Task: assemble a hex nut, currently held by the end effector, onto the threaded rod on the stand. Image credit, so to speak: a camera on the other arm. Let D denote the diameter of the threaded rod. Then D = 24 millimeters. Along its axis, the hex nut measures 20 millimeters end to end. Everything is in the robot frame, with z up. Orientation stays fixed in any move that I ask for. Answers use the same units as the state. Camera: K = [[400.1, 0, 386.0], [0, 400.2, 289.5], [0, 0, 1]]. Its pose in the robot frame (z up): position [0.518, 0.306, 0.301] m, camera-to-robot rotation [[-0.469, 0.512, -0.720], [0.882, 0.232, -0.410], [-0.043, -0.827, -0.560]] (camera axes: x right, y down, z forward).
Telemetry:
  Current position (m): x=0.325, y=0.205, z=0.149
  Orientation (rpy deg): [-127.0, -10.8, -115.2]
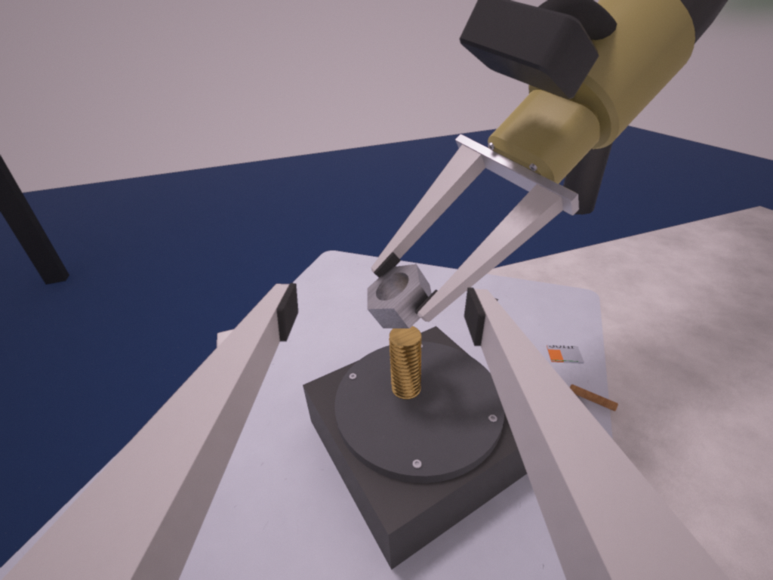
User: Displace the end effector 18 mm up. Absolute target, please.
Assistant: x=0.325, y=0.205, z=0.167

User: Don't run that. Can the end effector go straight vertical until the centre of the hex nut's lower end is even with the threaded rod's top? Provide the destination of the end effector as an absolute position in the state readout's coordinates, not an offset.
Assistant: x=0.325, y=0.205, z=0.124

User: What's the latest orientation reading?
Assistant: [-127.0, -10.8, -115.2]
